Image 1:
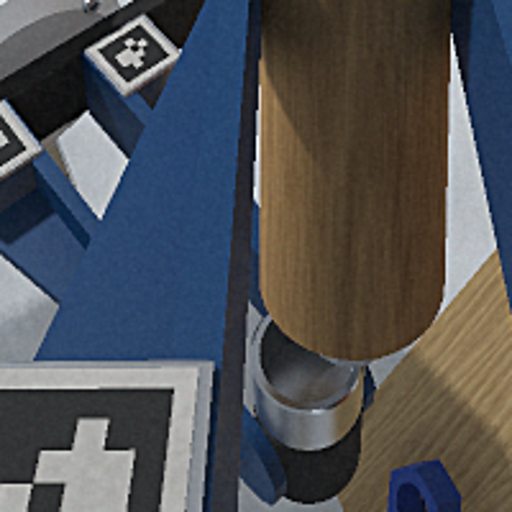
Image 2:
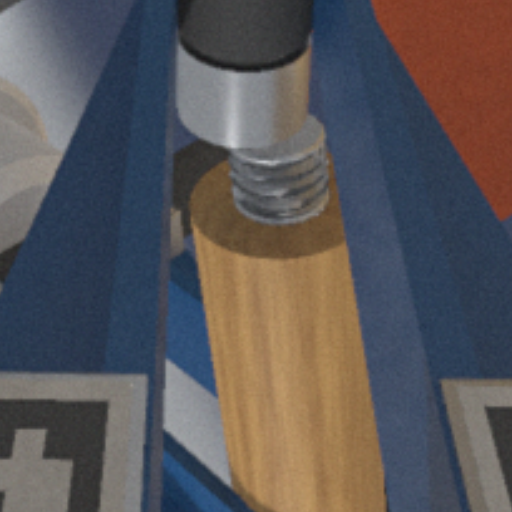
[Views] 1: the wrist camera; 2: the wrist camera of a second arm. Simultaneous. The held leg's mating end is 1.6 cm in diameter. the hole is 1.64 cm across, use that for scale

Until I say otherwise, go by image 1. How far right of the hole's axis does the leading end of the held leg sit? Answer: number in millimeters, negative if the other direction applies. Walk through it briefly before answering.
Tip at (350, 325), hole at (307, 351)
Gap along the axis ≈ 7.6 mm
Pushed straight in, it lands at (350, 349)
Its miss has a component of 42.6 px right
Scale that way ≈ 5.88 px/mm
Offset = 42.6 / 5.88 = 7.2 mm
Answer: 7.2
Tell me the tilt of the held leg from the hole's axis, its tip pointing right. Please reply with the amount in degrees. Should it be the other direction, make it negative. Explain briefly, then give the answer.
Tip at (350, 325)
50 mm back along its center line: (354, 89)
If it were straight, that would be at (357, 132)
The difference has a component of 2.3 px left
At about 7.08 px/mm, that's 2.3 / 7.08 = 0.3 mm
Its rear end leans asin(0.3 / 50) = 0° that way
Answer: 0
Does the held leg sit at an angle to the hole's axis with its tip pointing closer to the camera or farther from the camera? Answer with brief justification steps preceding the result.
If it were straight, the held leg would be seen about 28° from end-on
It's seen about 37° from end-on
Its rear end leans 37 - 28 = 9° farther from the camera, so its tip points closer to the camera
Answer: closer
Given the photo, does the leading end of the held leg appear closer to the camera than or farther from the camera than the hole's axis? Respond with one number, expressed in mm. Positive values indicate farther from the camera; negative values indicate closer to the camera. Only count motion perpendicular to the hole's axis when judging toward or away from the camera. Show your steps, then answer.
Image 1: tip at (350, 325), hole at (307, 351)
Image 2: tip at (275, 131), hole at (242, 108)
Let g be the gap along the axis, d the offset away from image 1's camera, and s the offset to the right in image 1
s ≈ 7.2 mm
In image 1 it looks 3.7 mm out along the axis: 0.45 g + 0.89 d - 0.04 s = 3.7
In image 2 it looks 3.3 mm out along the axis: 0.81 g + 0.4 d - 0.44 s = 3.3
Solving: g = 7.7 mm, d = 0.6 mm
Answer: 0.6
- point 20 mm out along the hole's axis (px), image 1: (306, 286)
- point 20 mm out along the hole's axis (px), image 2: (239, 215)
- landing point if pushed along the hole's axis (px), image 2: (276, 90)
